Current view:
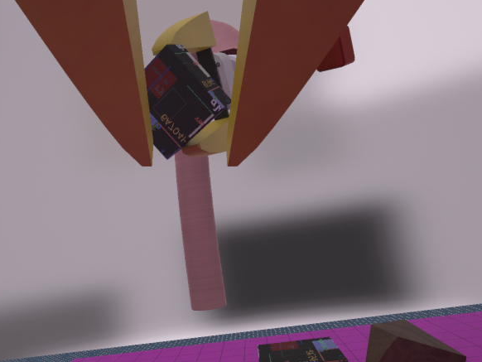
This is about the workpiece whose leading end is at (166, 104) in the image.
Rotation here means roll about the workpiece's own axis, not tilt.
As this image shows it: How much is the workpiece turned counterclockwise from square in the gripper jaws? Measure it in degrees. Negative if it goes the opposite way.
27
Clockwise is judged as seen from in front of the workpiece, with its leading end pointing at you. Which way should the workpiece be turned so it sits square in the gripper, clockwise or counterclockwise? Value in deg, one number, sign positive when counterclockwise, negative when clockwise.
-27
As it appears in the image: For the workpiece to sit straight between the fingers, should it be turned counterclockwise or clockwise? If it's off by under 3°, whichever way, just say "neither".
clockwise
